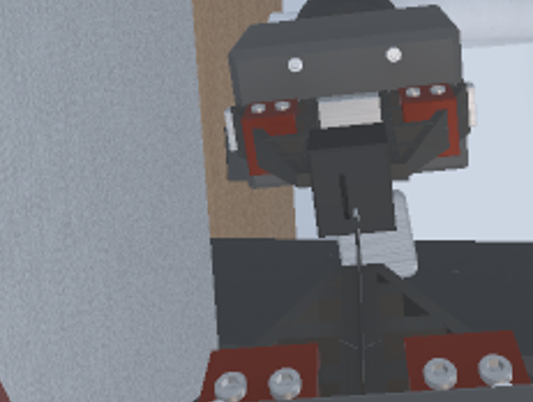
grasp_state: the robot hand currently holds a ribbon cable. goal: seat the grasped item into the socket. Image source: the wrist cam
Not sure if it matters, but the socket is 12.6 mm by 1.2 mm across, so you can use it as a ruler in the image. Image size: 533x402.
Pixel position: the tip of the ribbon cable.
(357, 233)
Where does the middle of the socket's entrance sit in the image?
(344, 197)
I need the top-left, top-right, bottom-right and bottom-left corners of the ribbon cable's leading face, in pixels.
(354, 208), (357, 208), (361, 257), (358, 257)
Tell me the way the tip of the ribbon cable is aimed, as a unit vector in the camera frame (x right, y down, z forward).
[0.02, -0.19, 0.98]
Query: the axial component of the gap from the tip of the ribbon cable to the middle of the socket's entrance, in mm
18.3 mm
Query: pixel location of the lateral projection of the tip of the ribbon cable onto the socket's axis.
(344, 234)
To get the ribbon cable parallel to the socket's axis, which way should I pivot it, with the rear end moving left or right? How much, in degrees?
0°
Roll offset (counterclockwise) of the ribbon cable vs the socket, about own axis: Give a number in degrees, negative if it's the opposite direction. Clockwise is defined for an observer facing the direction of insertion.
-1
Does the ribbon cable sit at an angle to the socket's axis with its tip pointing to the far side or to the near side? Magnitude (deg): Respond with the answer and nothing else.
Far side, 3°
